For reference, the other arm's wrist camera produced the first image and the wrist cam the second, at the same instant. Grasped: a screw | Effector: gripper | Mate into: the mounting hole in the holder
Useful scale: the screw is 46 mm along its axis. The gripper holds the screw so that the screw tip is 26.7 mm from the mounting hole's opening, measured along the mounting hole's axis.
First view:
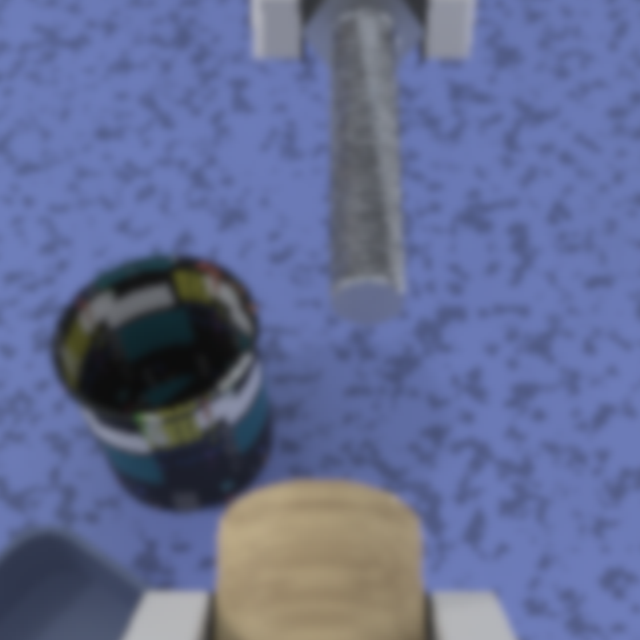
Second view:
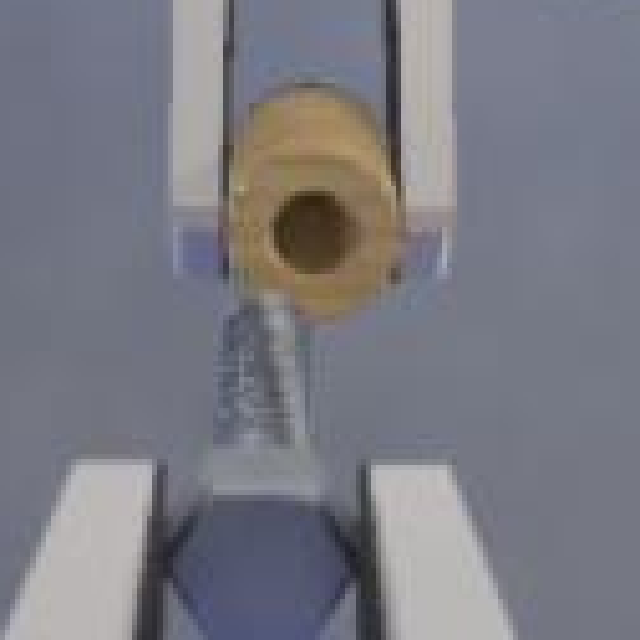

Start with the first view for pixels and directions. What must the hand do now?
Move the screw 4.8 mm left and 1.0 mm toward the camera. Then guide it straight in.
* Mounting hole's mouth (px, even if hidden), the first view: (319, 529)
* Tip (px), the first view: (367, 303)
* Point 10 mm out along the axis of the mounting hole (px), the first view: (319, 437)
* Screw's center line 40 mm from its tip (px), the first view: (363, 33)
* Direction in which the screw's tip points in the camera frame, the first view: [-0.01, 0.82, -0.57]
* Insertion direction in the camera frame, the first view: [0.00, 0.83, -0.56]
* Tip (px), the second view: (266, 331)
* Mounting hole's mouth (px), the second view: (313, 236)
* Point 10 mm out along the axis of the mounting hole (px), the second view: (315, 265)
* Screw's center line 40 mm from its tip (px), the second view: (261, 527)
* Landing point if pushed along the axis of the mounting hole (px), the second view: (267, 244)
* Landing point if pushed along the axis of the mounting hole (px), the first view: (372, 534)
